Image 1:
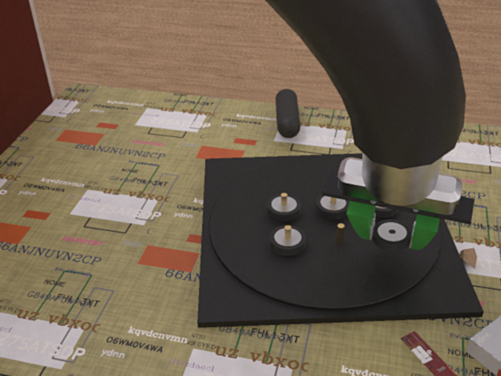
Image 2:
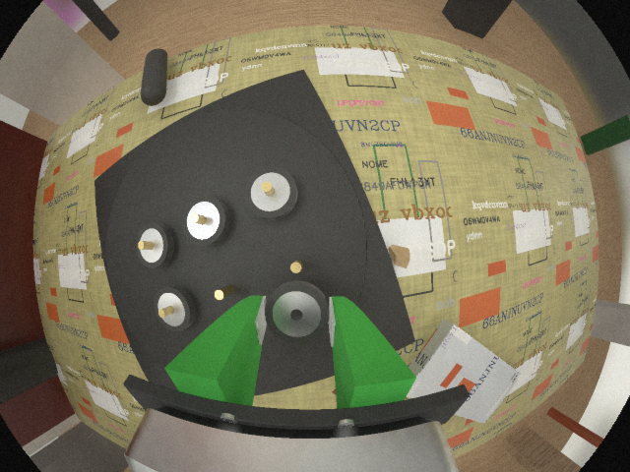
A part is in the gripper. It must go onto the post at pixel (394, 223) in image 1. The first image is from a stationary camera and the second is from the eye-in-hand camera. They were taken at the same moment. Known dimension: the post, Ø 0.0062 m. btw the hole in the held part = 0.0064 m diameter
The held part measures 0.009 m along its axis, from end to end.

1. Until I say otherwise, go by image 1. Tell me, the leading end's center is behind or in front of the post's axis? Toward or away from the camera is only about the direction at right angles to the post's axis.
In front

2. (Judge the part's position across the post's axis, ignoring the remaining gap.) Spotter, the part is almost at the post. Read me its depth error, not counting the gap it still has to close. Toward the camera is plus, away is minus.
+24.2 mm

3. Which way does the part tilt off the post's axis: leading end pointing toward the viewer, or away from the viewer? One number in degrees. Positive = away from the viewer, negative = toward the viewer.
0.0

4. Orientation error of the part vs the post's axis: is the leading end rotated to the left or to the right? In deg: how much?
1.8° right
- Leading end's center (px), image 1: (391, 239)
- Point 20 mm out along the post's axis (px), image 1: (396, 207)
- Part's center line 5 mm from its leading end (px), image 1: (391, 235)
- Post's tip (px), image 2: (296, 267)
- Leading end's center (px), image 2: (298, 310)
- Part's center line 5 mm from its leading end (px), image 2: (297, 312)
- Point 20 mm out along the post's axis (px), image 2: (292, 271)
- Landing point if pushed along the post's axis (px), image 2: (298, 309)
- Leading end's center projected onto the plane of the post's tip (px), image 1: (391, 240)

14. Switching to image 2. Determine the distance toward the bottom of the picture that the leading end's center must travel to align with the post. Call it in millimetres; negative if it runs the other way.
-24.1

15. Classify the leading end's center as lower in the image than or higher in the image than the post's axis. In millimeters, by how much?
24.1 mm lower
